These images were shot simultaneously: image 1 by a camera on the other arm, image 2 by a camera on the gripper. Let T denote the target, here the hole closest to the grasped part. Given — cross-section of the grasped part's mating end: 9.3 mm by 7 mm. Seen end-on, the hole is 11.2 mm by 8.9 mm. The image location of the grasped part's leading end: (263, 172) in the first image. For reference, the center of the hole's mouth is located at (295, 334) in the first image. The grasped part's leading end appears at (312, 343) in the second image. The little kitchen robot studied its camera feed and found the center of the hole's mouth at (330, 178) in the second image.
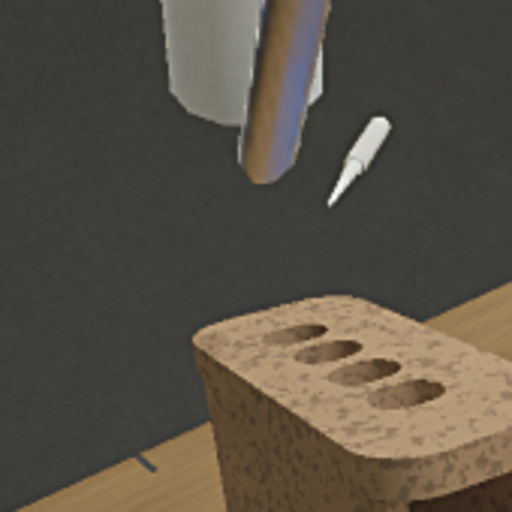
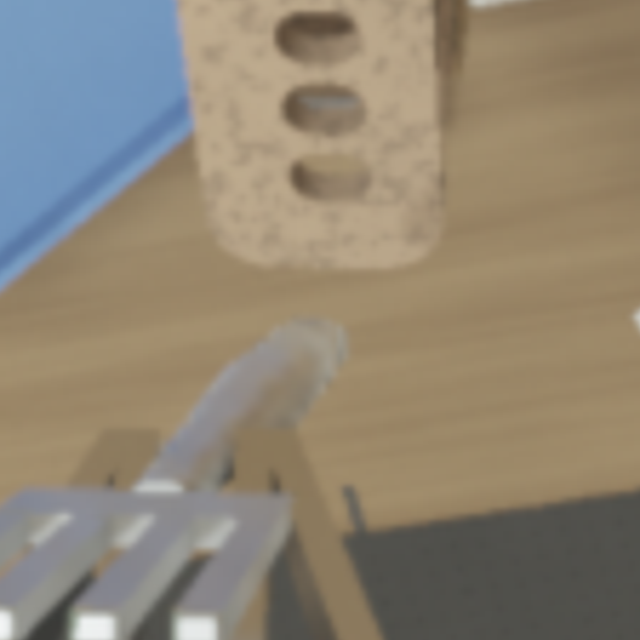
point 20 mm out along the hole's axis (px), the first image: (278, 214)
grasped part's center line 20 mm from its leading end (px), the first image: (281, 79)
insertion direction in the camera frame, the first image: [0.12, 0.93, 0.36]
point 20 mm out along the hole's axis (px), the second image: (315, 287)
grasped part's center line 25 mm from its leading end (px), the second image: (293, 363)
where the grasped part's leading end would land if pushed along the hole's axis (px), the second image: (332, 198)
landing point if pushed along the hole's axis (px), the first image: (286, 329)
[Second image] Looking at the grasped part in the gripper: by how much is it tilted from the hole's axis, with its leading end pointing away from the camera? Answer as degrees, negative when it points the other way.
42
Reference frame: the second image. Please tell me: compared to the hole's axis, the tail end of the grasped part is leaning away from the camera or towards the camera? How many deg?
42 degrees towards
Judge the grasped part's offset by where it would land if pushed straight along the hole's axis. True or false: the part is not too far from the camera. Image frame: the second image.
False
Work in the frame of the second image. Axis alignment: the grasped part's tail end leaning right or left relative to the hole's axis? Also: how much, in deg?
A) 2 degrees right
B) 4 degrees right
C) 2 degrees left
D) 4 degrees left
D
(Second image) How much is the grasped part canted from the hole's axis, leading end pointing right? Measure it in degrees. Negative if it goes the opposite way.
4
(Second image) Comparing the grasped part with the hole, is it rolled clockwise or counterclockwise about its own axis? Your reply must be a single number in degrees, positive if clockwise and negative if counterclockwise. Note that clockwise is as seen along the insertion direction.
1
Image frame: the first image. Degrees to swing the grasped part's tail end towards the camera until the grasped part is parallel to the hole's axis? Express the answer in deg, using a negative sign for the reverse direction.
-40
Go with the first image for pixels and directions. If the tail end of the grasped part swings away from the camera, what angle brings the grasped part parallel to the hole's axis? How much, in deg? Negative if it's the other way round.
40
